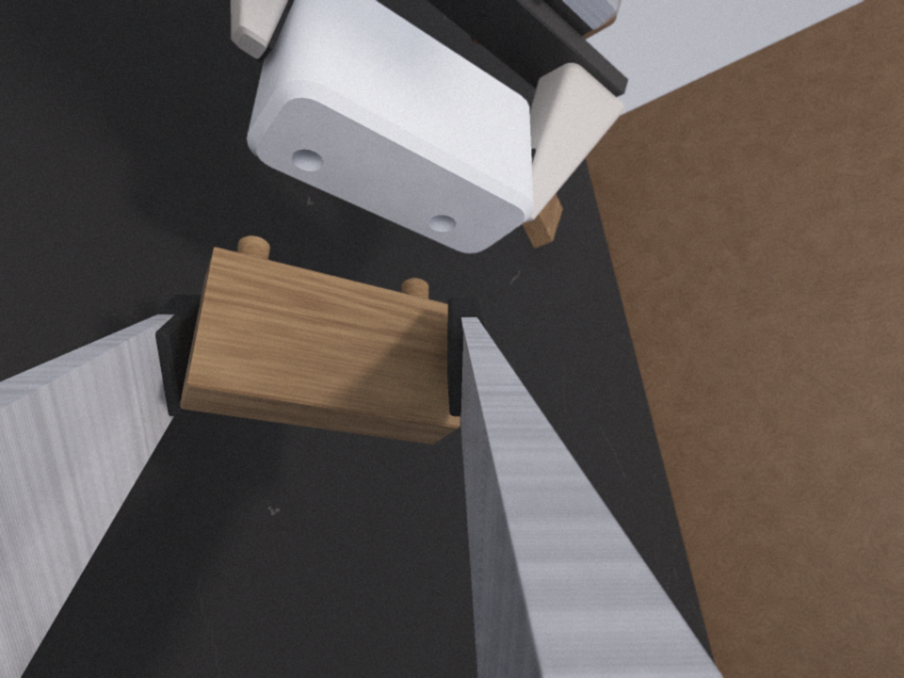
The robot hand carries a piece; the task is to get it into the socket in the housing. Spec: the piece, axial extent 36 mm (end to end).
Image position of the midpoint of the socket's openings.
(379, 194)
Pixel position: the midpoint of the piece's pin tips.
(339, 264)
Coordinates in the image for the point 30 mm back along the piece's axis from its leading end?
(328, 389)
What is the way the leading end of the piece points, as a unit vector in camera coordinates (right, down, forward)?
[-0.01, -0.89, 0.46]
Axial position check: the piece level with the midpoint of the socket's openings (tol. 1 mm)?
no
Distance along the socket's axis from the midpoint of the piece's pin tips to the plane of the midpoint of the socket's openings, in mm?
20.0 mm
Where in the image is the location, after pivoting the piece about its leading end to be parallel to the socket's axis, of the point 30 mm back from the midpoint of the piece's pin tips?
(324, 390)
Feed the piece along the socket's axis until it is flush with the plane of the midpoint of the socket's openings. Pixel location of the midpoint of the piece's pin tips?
(347, 193)
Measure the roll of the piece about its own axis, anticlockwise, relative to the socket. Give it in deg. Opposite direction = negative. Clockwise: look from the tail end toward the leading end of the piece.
10
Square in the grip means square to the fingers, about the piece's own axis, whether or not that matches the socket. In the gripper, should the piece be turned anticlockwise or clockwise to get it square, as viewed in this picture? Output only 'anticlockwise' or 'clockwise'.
anticlockwise
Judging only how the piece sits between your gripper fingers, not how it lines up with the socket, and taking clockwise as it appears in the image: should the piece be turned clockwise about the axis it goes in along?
No
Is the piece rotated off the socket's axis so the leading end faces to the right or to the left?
left
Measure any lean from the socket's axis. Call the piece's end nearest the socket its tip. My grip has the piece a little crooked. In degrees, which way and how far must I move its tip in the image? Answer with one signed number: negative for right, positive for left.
-2°
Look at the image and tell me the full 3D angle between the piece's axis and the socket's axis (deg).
2°
